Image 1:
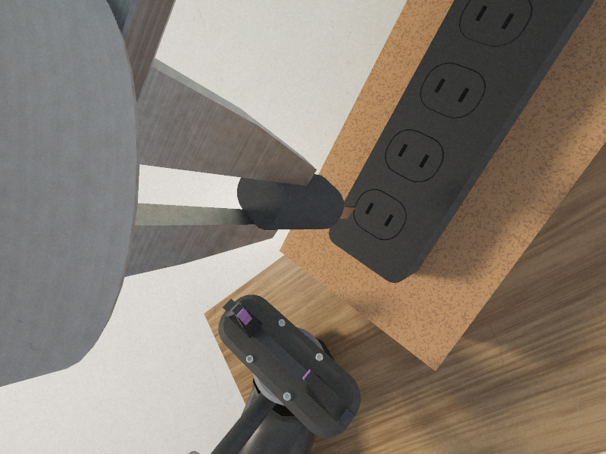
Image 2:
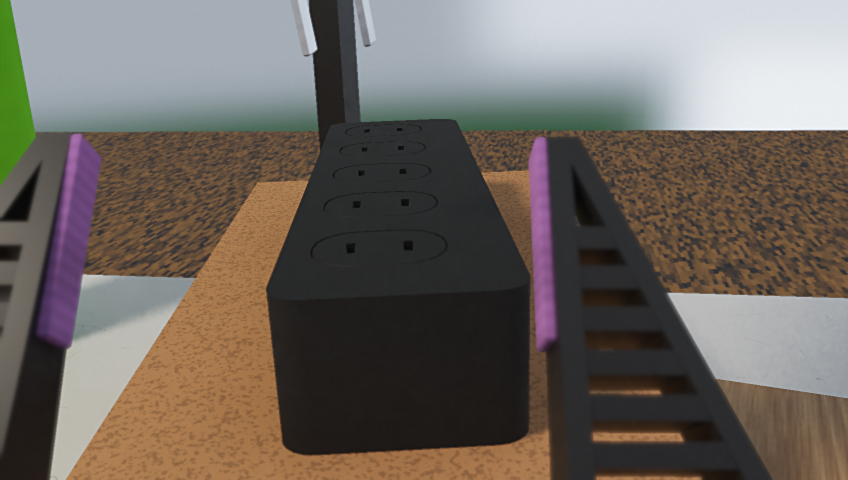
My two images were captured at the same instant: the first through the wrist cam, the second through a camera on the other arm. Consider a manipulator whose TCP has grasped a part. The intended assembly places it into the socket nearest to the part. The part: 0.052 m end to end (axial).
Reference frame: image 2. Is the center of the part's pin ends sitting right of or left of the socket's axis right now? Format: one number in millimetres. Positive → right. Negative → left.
-5.7

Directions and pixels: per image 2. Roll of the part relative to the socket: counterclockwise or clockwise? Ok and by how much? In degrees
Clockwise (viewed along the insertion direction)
Clockwise, 9°

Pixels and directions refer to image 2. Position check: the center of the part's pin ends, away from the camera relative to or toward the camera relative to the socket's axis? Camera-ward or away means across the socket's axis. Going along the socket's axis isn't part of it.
Away

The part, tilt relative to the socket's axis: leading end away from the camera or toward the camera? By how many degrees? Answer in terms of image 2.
Away, 3°
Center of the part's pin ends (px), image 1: (341, 203)
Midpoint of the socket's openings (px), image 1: (378, 214)
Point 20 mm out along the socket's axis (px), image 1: (366, 214)
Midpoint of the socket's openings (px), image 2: (379, 246)
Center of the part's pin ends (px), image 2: (340, 49)
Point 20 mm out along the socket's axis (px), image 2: (374, 157)
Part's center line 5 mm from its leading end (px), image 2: (334, 24)
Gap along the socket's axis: 42.1 mm
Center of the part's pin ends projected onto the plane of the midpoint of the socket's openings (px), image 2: (353, 244)
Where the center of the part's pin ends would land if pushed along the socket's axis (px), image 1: (372, 205)

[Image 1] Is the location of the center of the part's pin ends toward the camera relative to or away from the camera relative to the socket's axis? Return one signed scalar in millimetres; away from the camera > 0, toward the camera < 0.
3.9

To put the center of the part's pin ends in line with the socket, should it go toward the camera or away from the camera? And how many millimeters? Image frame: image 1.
Toward, 3.9 mm
